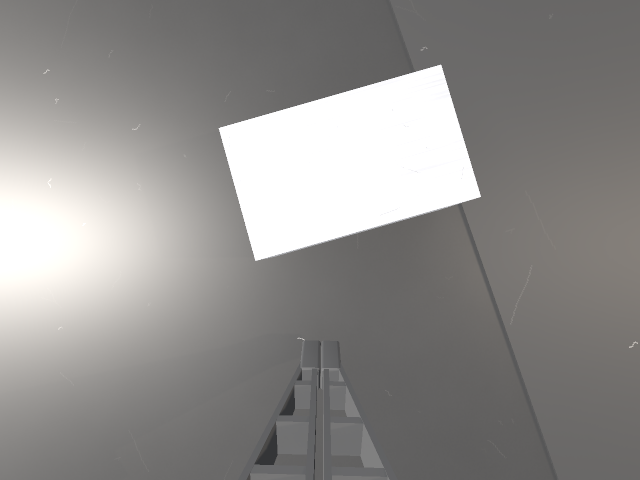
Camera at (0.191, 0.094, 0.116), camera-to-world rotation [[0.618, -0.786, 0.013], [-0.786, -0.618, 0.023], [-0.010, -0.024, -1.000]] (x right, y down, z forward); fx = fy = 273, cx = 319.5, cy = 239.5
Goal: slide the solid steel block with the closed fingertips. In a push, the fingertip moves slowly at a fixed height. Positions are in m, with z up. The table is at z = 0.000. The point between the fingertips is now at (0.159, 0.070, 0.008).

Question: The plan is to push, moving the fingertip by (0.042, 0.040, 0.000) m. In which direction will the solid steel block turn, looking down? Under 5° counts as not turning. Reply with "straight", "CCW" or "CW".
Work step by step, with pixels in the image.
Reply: The push goes from (320, 349) to (305, 201).
In the image, it goes mostly up.
The center of mass is at (344, 175). Projected to the push's height, it's at (343, 179).
The push's line passes left of the center of mass.
Pushing up, left of the center of mass, turns it clockwise.
Answer: CW

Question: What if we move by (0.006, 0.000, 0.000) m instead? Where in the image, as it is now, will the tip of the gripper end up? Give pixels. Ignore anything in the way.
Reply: (330, 337)

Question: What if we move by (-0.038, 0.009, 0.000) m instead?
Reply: (241, 412)
